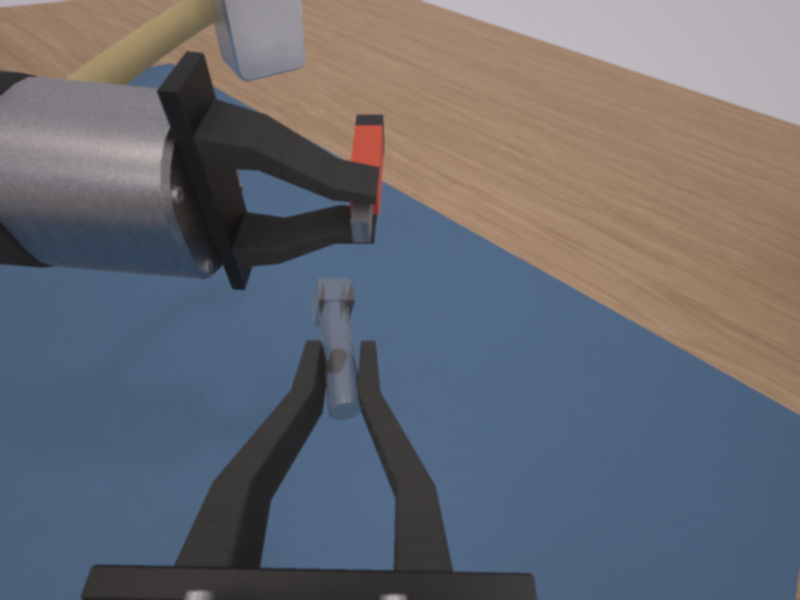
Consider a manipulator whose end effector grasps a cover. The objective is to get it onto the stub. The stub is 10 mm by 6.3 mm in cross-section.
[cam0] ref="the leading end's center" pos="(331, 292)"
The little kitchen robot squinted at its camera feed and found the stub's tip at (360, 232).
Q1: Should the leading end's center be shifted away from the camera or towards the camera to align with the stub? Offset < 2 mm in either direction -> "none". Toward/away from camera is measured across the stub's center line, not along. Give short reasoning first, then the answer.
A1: Leading end at (331, 292), stub at (360, 232)
Gap along the axis ≈ 25.5 mm
Pushed straight on, it lands at (339, 236)
Its miss has a component of 7.2 px away from the camera
Scale that way ≈ 1.96 px/mm
Offset = 7.2 / 1.96 = 3.7 mm
=> Towards
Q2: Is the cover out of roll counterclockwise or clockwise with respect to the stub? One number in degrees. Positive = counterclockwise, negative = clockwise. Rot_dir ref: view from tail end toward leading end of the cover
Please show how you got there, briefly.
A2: Across its leading end, its midline runs from (314, 291) to (348, 292)
Matched to the stub, that would run from (314, 294) to (348, 289)
So it's rolled about 16° clockwise
=> -16
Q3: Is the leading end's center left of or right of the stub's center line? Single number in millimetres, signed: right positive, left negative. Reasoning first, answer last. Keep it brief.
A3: Leading end at (331, 292), stub at (360, 232)
Gap along the axis ≈ 25.5 mm
Pushed straight on, it lands at (339, 236)
Its miss has a component of 20.7 px left
Scale that way ≈ 2.79 px/mm
Offset = 20.7 / 2.79 = 7.4 mm
=> -7.4
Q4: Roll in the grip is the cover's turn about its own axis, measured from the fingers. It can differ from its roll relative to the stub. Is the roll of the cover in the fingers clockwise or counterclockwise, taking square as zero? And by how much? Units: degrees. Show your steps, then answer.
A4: Across its leading end, its midline runs from (314, 291) to (348, 292)
Square in the fingers, that would run from (314, 294) to (348, 289)
So it's rolled about 17° clockwise
=> 17° clockwise
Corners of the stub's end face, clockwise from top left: (350, 222), (368, 222), (370, 242), (353, 242)
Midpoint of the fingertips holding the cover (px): (344, 354)
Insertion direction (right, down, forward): [0.02, -0.80, 0.60]
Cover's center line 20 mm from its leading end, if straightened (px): (323, 344)
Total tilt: 12°
